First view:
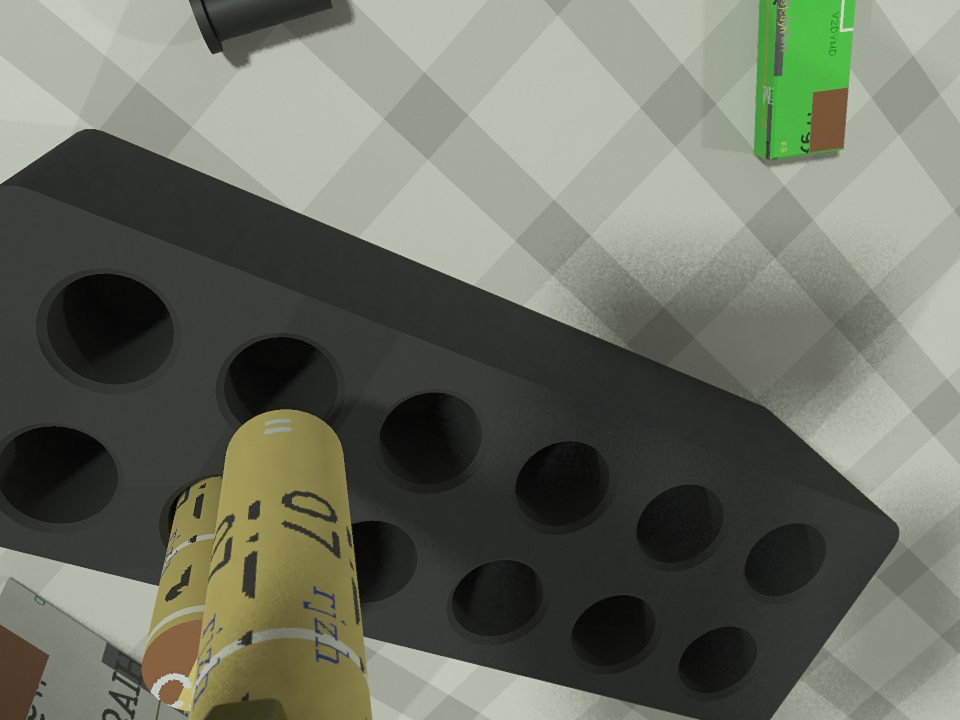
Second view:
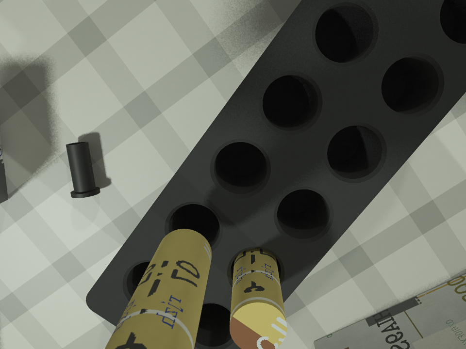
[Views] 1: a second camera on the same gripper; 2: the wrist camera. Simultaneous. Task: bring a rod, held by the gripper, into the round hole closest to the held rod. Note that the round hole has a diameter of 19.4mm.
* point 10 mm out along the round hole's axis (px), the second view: [190, 239]
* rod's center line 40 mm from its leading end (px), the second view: [159, 327]
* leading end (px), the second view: [185, 254]
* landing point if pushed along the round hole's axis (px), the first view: [286, 391]
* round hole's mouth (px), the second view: [193, 229]
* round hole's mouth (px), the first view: [281, 391]
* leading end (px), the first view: [285, 461]
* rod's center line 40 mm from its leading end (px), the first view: [282, 648]
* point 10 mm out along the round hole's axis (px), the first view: [280, 417]
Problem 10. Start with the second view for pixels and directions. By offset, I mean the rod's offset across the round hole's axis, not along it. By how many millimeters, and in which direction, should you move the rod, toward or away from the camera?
0.8 mm away from the camera
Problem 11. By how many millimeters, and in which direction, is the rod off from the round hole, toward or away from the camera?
0.8 mm toward the camera
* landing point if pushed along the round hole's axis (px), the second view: [194, 227]
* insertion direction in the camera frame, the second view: [0.03, -0.22, 0.97]
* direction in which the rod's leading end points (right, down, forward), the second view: [0.03, -0.22, 0.97]
